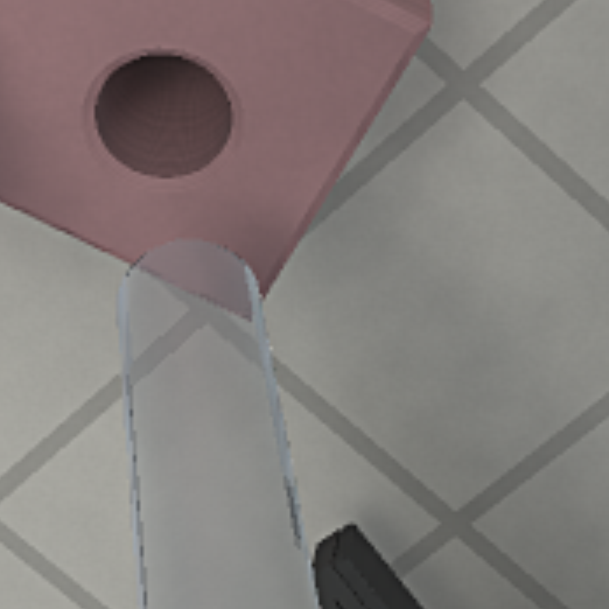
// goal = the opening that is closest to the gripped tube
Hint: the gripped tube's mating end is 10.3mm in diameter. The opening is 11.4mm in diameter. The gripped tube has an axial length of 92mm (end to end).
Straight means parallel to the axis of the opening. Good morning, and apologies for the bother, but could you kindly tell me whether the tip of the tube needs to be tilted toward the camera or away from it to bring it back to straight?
Toward
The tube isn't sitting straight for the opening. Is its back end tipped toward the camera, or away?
Toward
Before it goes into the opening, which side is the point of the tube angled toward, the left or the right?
It's angled toward the left.
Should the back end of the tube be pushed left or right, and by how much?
Left, 8°
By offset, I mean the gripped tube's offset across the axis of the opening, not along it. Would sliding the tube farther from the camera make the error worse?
Yes
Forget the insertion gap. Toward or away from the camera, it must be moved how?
Toward the camera
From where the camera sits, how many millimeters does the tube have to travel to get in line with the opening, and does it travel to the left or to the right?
4.0 mm, to the left
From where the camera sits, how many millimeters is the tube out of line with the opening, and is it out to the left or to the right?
4.0 mm, to the right
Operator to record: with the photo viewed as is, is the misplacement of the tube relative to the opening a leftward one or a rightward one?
Rightward
